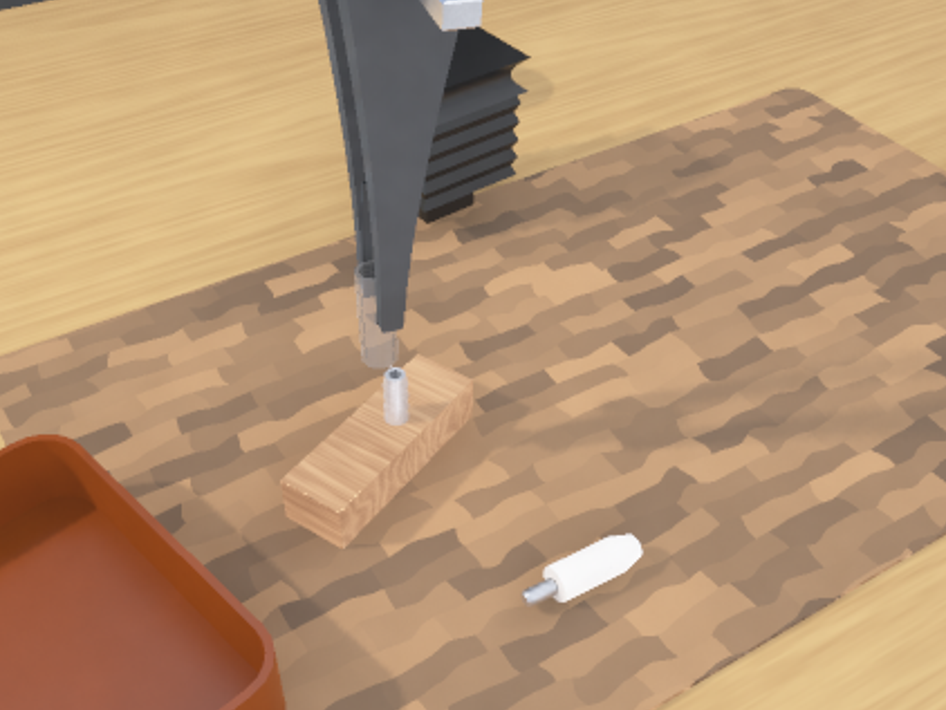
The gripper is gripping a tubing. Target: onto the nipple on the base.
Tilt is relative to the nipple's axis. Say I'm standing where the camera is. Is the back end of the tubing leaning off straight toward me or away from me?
Away
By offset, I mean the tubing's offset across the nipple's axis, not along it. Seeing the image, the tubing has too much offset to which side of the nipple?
The left
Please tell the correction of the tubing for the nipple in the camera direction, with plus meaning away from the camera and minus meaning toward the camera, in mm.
+3 mm
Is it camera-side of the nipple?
Yes.
